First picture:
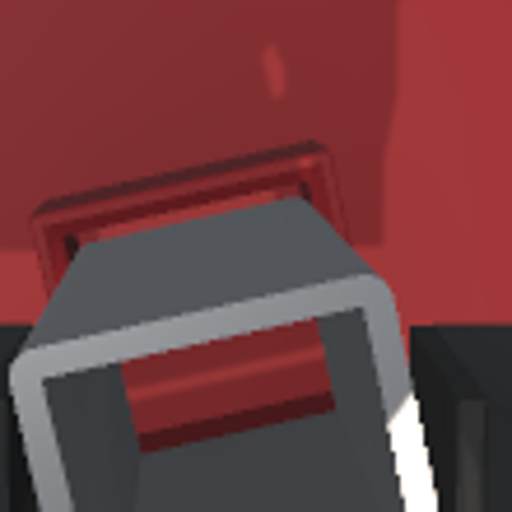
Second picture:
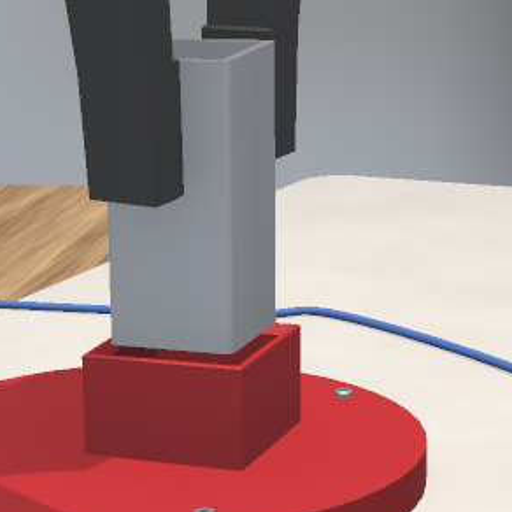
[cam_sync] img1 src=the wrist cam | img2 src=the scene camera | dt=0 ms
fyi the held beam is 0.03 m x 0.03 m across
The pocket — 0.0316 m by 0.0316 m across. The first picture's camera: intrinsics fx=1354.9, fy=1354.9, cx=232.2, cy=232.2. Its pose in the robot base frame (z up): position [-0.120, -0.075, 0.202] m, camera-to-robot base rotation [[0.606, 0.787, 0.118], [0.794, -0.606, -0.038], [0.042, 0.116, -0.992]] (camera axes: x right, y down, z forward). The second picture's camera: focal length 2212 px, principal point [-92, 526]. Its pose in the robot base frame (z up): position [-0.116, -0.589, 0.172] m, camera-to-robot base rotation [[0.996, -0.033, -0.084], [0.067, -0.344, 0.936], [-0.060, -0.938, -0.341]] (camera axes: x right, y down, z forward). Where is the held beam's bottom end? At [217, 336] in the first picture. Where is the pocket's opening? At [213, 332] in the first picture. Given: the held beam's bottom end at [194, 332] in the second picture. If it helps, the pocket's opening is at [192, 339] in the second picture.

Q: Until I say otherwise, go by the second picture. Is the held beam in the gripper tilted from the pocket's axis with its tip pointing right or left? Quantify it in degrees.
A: 0 degrees
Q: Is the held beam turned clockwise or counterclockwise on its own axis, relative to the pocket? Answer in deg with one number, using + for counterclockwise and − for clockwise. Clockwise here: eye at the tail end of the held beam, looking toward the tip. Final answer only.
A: 0
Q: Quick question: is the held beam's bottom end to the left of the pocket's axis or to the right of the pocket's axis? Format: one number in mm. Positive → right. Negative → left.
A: 0
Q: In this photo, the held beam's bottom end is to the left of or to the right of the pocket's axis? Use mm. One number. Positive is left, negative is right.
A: 0
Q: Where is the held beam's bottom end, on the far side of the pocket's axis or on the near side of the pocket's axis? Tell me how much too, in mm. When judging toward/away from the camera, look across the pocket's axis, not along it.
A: 0 mm
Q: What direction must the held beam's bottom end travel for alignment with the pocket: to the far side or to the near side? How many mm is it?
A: 0 mm
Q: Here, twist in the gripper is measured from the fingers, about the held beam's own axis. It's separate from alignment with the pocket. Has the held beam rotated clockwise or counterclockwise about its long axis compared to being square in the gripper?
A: counterclockwise
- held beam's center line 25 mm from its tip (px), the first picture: [223, 382]
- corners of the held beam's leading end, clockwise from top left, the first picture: [72, 246], [309, 193], [359, 424], [127, 477]
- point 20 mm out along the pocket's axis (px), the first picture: [218, 366]
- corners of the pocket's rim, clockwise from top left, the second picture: [102, 351], [155, 317], [281, 326], [232, 362]
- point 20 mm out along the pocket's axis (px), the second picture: [191, 254]
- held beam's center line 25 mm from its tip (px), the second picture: [192, 226]
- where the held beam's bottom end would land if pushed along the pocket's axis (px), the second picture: [194, 338]
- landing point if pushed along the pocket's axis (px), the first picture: [216, 334]
